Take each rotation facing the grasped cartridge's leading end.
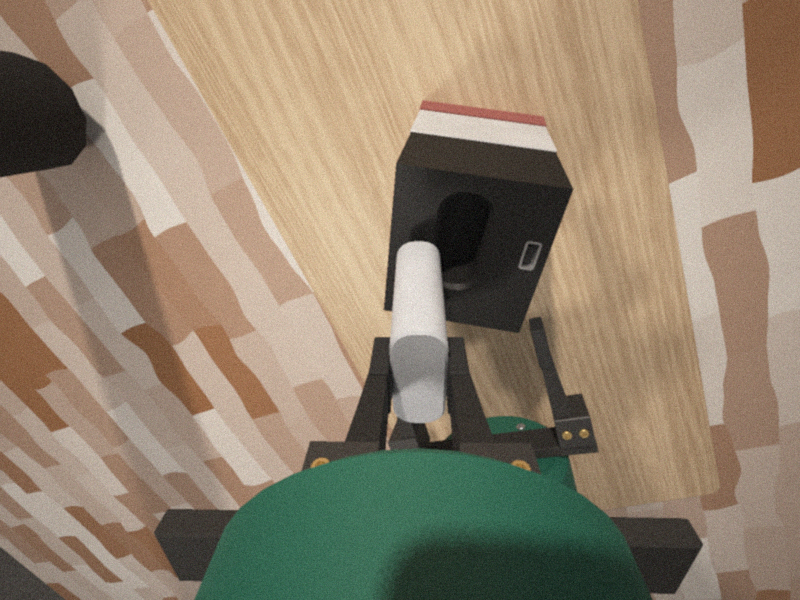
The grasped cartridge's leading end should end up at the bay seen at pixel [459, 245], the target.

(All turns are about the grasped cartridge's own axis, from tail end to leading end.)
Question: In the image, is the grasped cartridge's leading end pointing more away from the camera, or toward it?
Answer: Away
